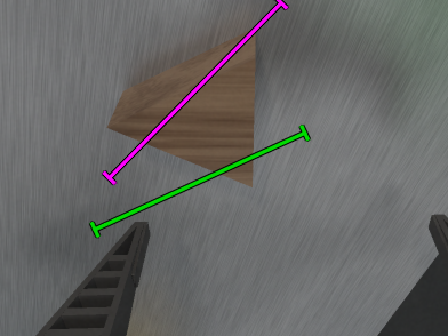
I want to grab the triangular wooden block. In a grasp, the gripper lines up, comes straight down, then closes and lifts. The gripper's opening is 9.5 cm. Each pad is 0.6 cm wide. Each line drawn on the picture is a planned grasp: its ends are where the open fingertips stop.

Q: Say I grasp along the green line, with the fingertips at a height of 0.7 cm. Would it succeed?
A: No
